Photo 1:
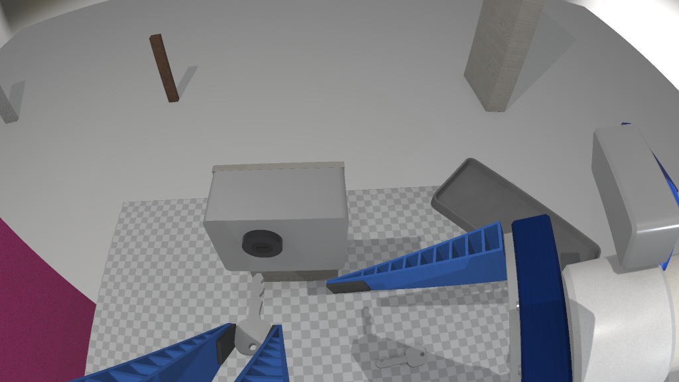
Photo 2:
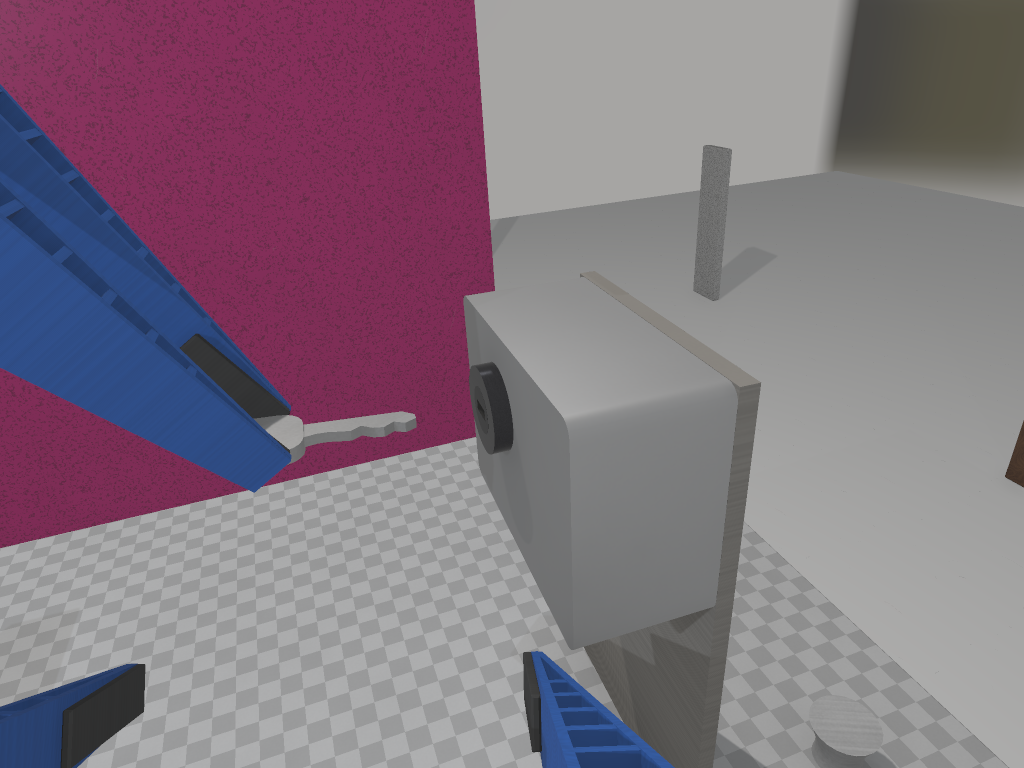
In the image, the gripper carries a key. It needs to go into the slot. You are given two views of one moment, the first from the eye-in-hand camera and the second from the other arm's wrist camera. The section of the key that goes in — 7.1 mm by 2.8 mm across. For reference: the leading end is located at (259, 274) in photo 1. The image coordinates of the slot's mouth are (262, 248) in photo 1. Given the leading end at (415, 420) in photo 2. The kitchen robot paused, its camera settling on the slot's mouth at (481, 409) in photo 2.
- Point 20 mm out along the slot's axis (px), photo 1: (260, 279)
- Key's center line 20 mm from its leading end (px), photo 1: (256, 307)
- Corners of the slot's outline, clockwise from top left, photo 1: (255, 246), (268, 246), (268, 249), (256, 249)
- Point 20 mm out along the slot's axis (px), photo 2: (406, 425)
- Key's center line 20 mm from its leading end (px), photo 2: (336, 431)
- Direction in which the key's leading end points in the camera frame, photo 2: [0.96, -0.13, 0.26]
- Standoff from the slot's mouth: 17.4 mm
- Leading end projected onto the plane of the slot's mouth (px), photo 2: (480, 407)
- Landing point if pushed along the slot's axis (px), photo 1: (261, 247)
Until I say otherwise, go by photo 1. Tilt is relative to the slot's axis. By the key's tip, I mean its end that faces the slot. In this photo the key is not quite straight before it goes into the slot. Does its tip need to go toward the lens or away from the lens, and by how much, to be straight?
Toward the lens, 3°
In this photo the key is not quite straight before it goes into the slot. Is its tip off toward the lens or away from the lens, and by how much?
Away from the lens, 3°
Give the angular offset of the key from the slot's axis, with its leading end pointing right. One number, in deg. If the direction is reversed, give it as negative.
+2
